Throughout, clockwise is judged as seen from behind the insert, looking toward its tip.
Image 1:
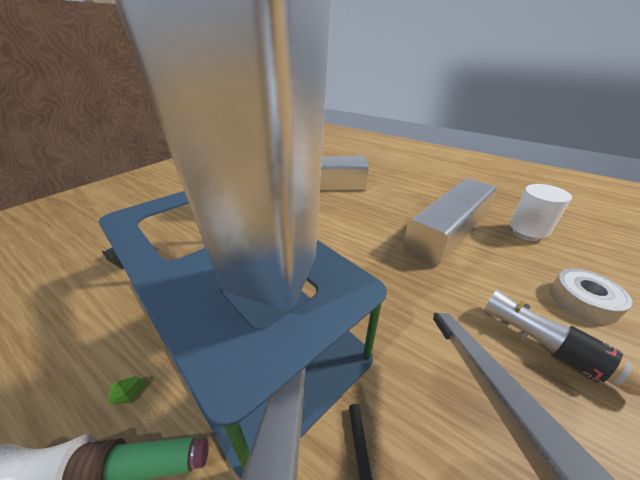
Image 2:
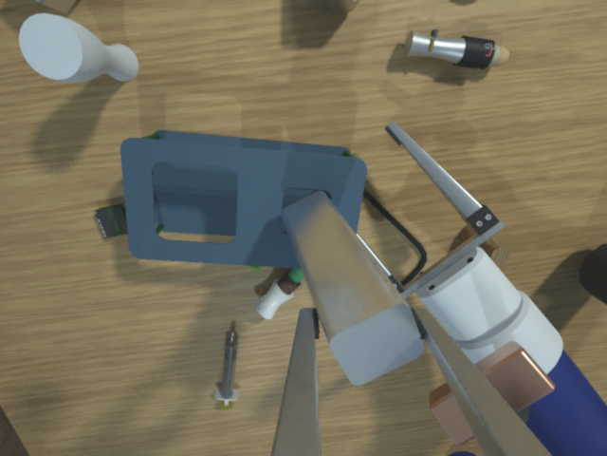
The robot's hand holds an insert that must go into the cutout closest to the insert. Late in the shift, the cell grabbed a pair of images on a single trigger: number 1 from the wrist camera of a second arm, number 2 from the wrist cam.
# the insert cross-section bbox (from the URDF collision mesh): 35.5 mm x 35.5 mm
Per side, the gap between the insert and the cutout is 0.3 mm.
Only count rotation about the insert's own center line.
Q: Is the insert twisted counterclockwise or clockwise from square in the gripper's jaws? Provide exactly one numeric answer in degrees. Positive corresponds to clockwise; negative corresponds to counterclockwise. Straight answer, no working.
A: -24
